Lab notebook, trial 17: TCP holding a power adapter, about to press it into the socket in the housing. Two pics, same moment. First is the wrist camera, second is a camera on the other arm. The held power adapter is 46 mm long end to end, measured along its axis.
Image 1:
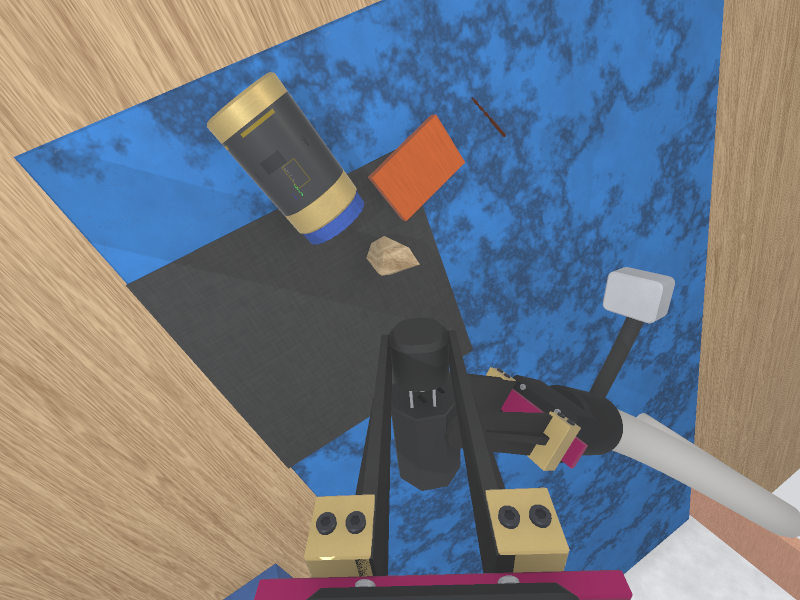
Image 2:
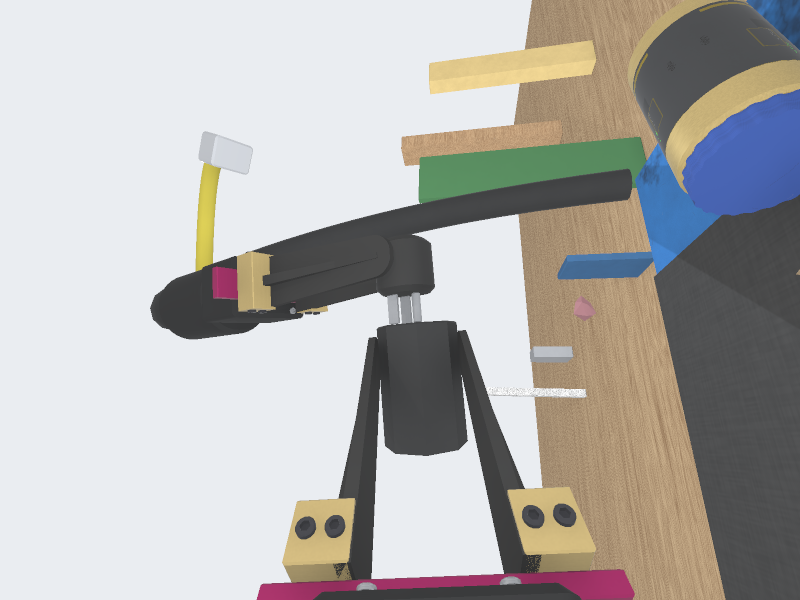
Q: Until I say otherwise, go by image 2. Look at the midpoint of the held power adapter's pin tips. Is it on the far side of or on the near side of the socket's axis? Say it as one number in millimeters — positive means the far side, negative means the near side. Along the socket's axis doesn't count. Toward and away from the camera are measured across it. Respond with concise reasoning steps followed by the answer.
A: Image 2: tip at (408, 323), socket at (418, 323)
Image 1: tip at (422, 397), socket at (426, 388)
Let g be the gap along the axis, d the offset away from image 2's camera, and s the offset to the right in image 2
s ≈ -5.2 mm
In image 2 it looks 0.8 mm out along the axis: 1.0 g - 0.05 d = 0.8
In image 1 it looks -2.2 mm across the axis (right is positive): -0.84 d - 0.54 s = -2.2
Solving: g = 1.1 mm, d = 6.0 mm
=> 6.0
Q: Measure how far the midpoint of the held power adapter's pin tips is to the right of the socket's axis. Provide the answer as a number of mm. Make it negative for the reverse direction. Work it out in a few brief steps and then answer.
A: Tip at (408, 323), socket at (418, 323)
Gap along the axis ≈ 1.1 mm
Pushed straight in, it lands at (409, 325)
Its miss has a component of 9.6 px left
Scale that way ≈ 1.84 px/mm
Offset = 9.6 / 1.84 = 5.2 mm
=> -5.2
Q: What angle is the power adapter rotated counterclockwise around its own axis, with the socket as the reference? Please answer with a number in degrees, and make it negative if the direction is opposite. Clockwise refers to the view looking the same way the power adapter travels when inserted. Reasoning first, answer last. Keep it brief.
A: Across its tip, its midline runs from (396, 324) to (421, 321)
Matched to the socket, that would run from (394, 324) to (423, 322)
So it's rolled about 31° clockwise
=> -31
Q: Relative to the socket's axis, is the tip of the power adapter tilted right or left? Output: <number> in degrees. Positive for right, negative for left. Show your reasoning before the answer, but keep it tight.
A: Tip at (408, 323)
30 mm back along its center line: (404, 269)
If it were straight, that would be at (404, 269)
The difference has a component of 0.0 px left
At about 1.78 px/mm, that's 0.0 / 1.78 = 0.0 mm
Its back end leans asin(0.0 / 30) = 0° that way
=> 0
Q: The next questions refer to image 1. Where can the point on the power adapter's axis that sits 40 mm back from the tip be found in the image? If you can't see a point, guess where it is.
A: (418, 340)
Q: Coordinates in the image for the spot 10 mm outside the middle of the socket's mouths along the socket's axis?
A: (425, 376)
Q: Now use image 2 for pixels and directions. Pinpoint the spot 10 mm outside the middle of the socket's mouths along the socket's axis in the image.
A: (416, 305)
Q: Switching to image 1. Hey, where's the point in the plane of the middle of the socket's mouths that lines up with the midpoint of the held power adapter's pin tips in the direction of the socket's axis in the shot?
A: (422, 398)
